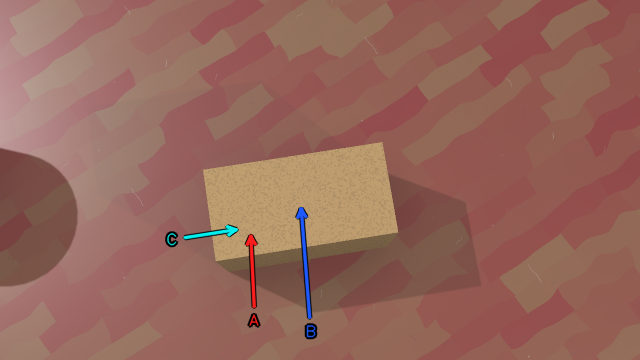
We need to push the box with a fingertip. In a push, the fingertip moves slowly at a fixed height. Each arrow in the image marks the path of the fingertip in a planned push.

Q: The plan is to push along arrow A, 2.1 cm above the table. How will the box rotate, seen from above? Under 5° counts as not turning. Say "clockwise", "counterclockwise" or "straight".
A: clockwise
